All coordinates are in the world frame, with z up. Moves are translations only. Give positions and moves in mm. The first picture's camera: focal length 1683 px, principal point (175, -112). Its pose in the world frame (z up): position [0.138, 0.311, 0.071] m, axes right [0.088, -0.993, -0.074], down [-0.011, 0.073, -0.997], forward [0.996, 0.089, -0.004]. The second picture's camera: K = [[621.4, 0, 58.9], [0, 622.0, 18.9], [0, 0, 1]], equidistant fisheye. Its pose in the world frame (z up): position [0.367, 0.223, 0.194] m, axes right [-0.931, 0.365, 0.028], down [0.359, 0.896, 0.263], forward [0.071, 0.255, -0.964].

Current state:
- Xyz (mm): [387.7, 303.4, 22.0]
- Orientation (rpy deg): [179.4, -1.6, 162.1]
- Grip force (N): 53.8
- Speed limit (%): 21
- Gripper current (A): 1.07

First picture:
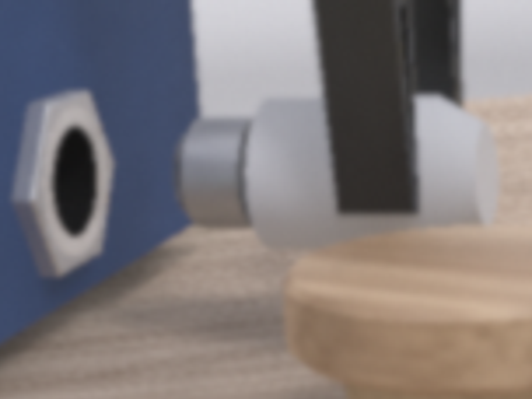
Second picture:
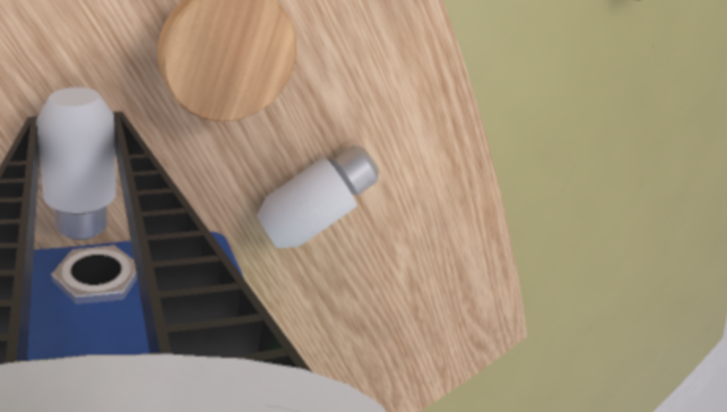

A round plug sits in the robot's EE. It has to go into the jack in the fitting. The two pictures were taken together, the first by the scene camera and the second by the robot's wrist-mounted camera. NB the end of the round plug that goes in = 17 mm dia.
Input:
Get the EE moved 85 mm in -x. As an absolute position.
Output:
[302.7, 303.4, 22.0]
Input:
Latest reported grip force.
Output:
53.8 N
